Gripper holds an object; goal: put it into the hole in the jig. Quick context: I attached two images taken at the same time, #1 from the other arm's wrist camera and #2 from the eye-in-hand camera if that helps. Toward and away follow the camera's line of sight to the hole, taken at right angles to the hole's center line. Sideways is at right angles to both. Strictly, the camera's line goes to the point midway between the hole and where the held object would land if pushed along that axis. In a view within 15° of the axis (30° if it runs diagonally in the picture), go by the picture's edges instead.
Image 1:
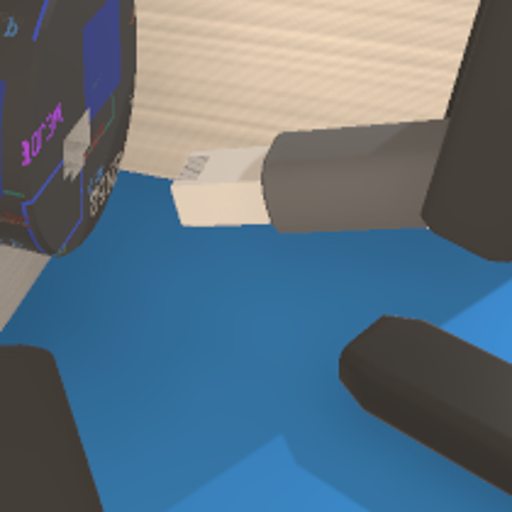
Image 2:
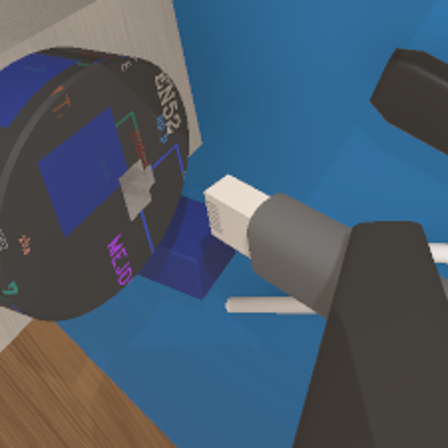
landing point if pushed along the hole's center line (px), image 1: (74, 166)
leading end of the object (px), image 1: (185, 187)
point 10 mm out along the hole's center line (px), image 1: (134, 153)

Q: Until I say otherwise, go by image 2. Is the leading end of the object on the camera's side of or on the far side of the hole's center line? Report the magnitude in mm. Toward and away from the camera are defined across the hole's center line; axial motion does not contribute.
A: far side, 4 mm

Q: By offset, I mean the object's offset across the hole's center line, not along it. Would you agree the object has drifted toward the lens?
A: No
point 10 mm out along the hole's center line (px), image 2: (173, 199)
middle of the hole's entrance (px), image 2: (135, 189)

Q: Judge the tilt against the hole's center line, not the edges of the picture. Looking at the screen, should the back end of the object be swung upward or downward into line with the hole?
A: upward

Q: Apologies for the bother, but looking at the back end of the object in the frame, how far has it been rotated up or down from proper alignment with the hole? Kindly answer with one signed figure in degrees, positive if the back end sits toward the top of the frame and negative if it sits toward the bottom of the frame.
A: -12°
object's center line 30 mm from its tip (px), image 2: (326, 266)
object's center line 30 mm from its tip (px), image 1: (378, 175)
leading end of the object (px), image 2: (219, 203)
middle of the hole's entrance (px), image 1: (77, 143)

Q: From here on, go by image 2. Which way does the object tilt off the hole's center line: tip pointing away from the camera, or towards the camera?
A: away

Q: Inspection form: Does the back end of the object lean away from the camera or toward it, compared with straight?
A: The back end leans 11° toward the camera.
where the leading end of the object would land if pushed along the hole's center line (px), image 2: (147, 185)
